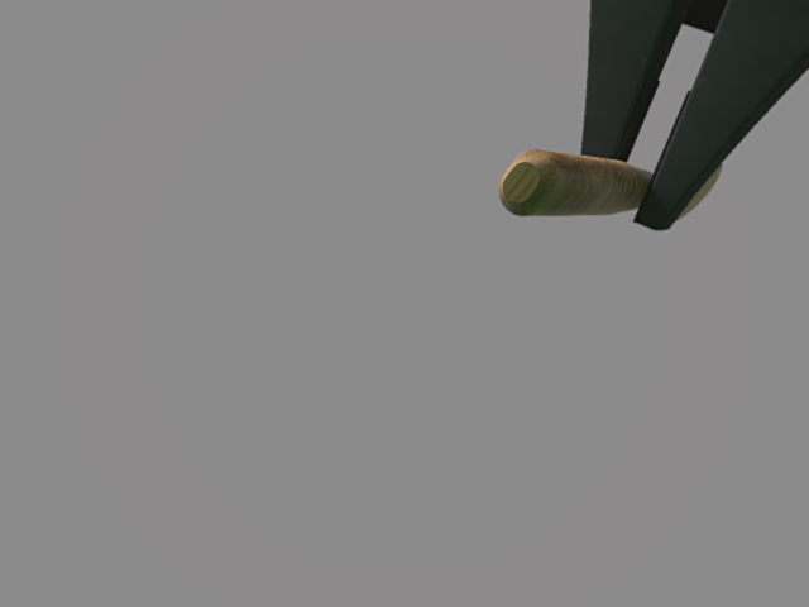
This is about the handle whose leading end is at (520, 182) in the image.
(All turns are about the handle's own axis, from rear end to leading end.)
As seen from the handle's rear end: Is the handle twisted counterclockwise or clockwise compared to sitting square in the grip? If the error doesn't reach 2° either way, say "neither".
counterclockwise
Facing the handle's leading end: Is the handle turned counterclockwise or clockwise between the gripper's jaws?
clockwise
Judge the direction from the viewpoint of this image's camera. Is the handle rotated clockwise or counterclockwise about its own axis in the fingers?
clockwise
